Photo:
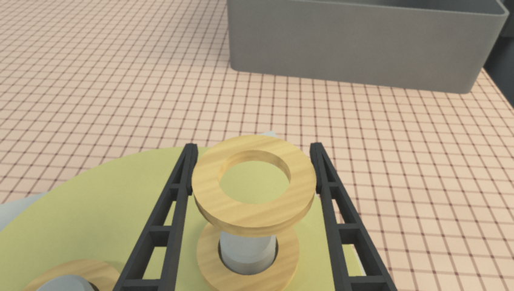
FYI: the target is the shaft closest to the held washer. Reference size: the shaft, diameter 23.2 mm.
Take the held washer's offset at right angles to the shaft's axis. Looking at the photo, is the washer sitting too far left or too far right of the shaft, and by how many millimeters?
Too far right, 2.8 mm
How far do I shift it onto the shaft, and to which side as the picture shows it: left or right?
2.8 mm to the left
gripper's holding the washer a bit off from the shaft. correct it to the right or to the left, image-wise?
to the left
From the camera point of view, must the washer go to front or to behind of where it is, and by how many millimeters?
To front, 3.1 mm
